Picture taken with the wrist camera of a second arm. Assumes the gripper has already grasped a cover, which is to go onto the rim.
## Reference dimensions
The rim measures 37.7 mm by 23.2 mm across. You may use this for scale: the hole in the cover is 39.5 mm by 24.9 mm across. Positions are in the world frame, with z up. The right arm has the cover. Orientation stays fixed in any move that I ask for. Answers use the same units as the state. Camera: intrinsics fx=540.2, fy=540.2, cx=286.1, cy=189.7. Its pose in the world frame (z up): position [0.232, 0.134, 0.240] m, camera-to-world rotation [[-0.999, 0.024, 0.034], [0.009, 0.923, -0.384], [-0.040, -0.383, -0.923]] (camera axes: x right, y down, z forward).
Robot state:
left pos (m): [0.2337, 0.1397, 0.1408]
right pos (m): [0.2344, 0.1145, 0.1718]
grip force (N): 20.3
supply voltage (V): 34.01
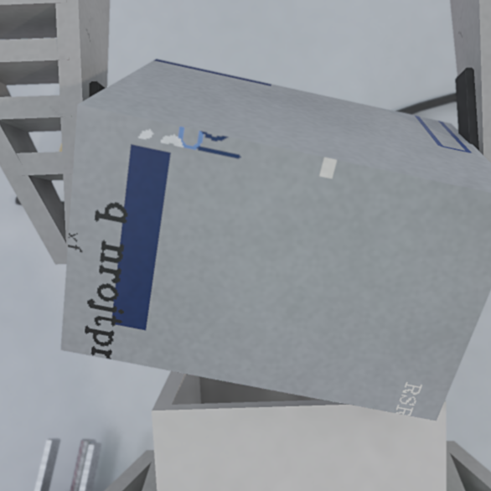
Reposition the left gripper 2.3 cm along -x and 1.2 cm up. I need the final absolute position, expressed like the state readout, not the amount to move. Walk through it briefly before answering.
Now at [0.2337, 0.1397, 0.1408]
Move by [-0.0230, 0.0000, 0.0120]
x: 0.2337 - 0.0230 = 0.2107
y: 0.1397 + 0.0000 = 0.1397
z: 0.1408 + 0.0120 = 0.1528
Answer: [0.2107, 0.1397, 0.1528]
